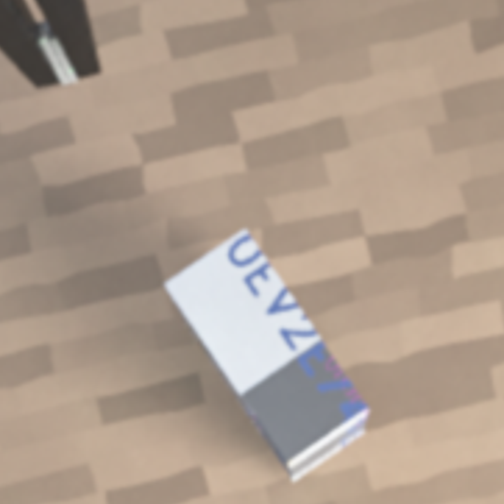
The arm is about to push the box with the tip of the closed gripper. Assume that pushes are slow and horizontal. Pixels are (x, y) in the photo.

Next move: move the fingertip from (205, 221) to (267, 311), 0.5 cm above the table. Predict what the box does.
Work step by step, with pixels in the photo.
In the photo, it goes mostly down.
The center of mass is at (270, 363). Projected to the push's height, it's at (273, 376).
The push's line passes right of the center of mass.
Pushing down, right of the center of mass, turns it clockwise.
Answer: It slides, and turns clockwise by about 15° (seen from above).
